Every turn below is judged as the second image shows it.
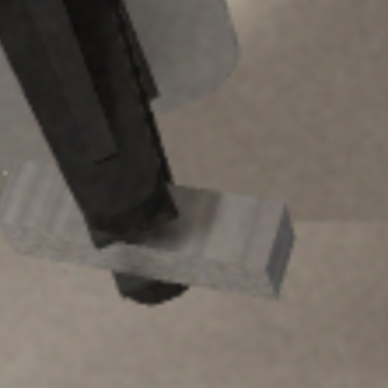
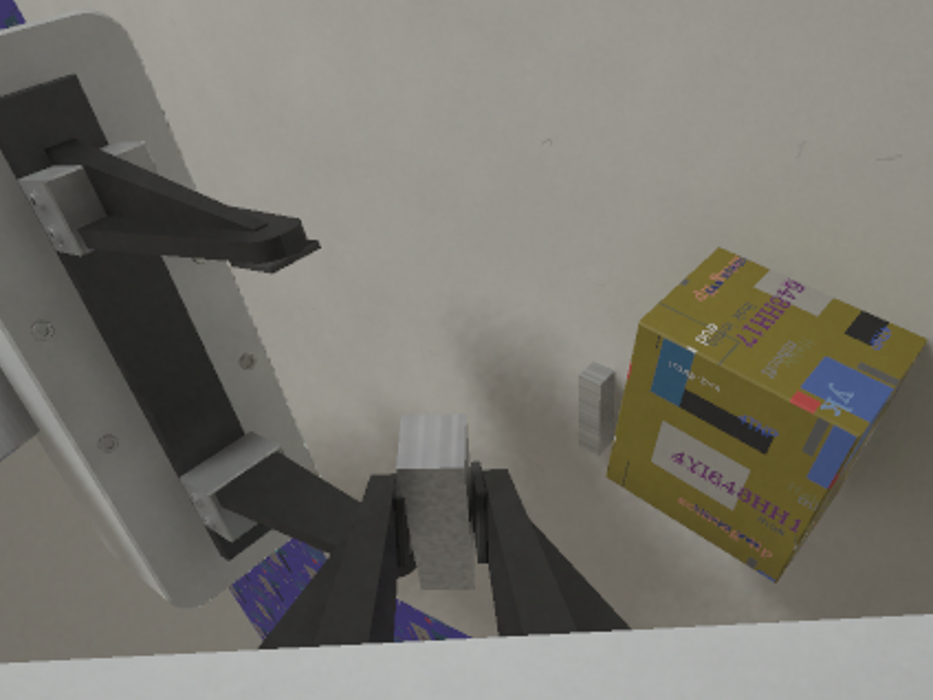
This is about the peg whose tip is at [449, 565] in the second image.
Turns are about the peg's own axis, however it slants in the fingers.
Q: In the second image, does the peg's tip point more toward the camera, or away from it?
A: Away
